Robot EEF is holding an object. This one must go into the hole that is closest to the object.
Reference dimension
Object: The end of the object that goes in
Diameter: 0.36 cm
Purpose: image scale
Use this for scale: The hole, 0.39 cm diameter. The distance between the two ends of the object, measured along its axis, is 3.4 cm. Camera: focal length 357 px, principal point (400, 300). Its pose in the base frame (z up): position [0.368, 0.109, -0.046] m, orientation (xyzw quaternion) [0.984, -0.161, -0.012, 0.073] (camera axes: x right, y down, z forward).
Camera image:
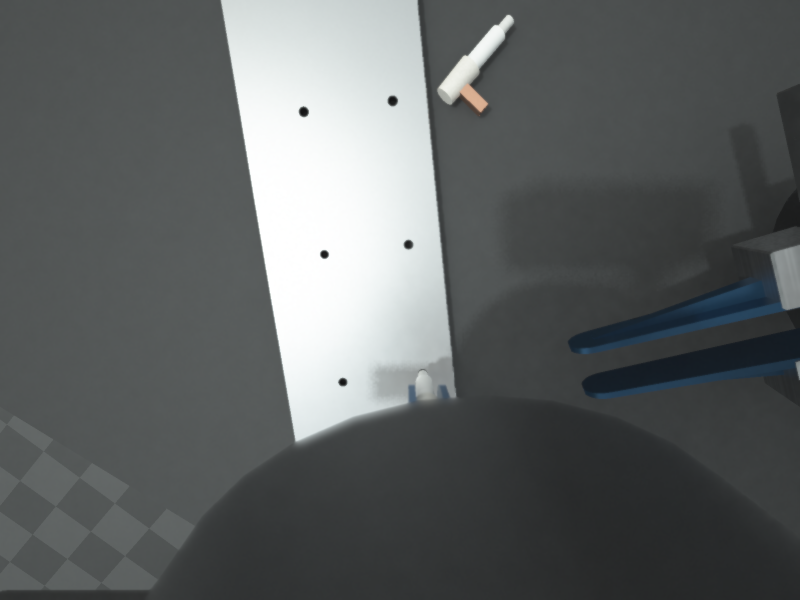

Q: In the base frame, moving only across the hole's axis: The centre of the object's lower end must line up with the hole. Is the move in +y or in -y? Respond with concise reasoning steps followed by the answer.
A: Move right ≈ 0.0 mm, along [0.99, -0.15, 0.00]
Move away from the camera ≈ 2.9 mm, along [-0.15, -0.99, 0.00]
y: 0.0 × -0.15 + 2.9 × -0.99 = -2.9 mm
Answer: -y
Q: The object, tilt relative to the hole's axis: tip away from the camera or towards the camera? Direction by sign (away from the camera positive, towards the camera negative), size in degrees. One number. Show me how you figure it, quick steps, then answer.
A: If it were straight, the object would be seen about 20° from end-on
It's seen about 28° from end-on
Its tail end leans 28 - 20 = 8° away from the camera, so its tip points towards the camera
Answer: -8
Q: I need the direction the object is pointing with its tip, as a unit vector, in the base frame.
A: [0.04, 0.12, -0.99]
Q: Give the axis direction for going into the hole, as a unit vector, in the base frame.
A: [0.00, 0.00, -1.00]
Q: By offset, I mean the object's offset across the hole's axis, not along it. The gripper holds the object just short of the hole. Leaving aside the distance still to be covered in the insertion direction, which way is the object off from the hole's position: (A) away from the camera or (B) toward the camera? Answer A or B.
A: B
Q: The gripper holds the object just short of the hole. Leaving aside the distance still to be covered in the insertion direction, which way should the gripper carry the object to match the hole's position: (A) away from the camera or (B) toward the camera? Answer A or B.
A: A
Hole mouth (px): (422, 373)
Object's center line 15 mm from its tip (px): (425, 395)
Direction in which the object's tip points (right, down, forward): [0.00, -0.27, 0.96]
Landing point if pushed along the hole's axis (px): (421, 366)
